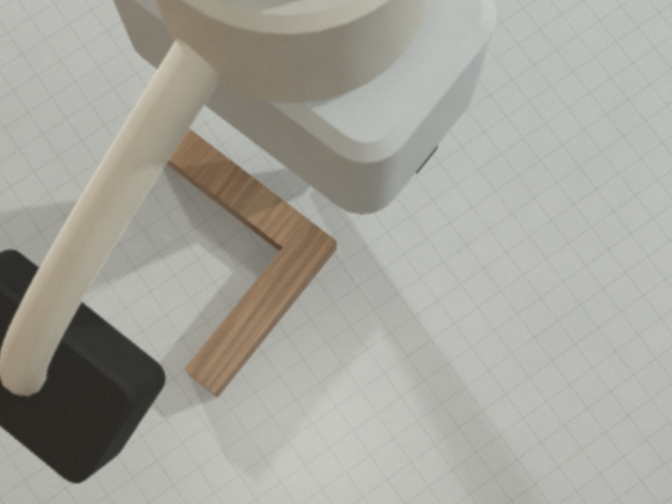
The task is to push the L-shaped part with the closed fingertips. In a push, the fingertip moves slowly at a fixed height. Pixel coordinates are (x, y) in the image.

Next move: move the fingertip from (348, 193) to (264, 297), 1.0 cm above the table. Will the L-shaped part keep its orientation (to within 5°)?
No
